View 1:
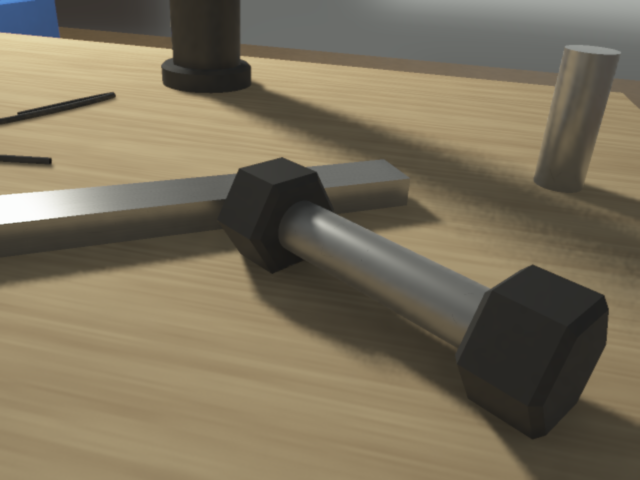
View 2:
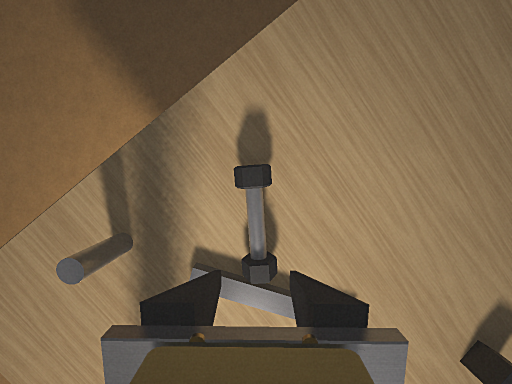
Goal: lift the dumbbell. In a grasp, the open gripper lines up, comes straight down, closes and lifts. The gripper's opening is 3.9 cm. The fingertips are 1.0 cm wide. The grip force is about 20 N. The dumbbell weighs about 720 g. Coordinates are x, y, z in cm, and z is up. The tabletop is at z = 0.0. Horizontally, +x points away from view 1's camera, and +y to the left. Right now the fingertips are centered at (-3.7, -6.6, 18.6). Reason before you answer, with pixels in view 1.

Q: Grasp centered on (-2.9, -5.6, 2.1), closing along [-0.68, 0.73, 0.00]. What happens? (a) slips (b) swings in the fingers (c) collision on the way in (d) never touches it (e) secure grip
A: Open fingertips: (343, 292) and (410, 260)
Their height above the table: 2.1 cm
Way in: clear.
The fingers overlap it by 1.3 cm from their tips.
Width at the pads: 2.3 cm
Once gripped, the pads press on it head-on.
Weight: about 720 g
Center of mass: (382, 269), 0.1 cm horizontally from the middle of where it's gripped
The pads can hold that.
Answer: e
